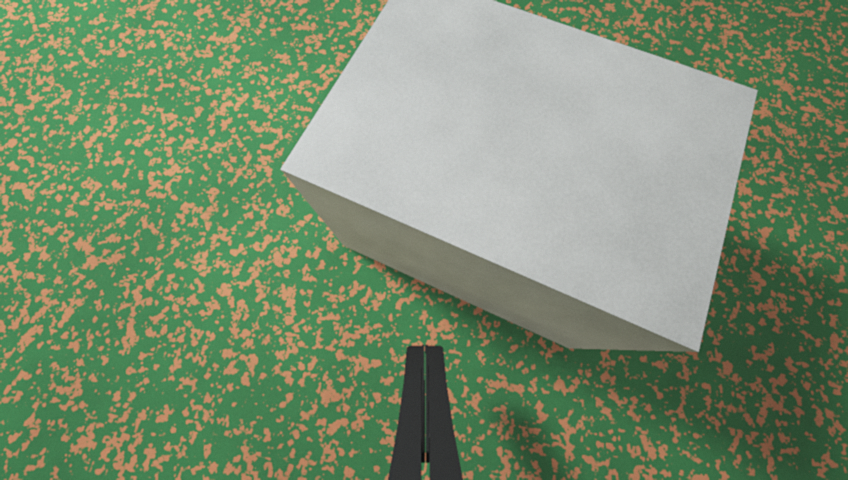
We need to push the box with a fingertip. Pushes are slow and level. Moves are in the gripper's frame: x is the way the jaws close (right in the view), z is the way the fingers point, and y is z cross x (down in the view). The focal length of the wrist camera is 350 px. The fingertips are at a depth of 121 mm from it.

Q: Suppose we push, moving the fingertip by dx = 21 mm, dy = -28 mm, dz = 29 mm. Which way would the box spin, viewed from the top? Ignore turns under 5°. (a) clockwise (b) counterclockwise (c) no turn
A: c

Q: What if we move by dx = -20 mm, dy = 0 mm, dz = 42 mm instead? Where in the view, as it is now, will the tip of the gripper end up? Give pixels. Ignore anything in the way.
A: [380, 279]

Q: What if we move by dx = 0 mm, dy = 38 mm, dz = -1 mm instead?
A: [424, 421]
